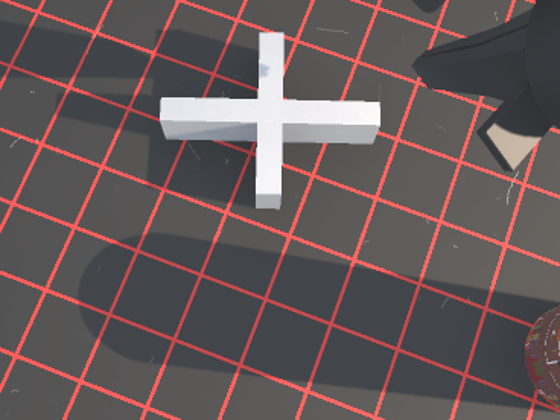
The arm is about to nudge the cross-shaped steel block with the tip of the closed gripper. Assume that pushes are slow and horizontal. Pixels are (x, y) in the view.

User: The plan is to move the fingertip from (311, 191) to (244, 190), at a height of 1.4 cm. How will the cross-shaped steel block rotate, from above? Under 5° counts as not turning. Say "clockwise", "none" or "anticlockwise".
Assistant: clockwise
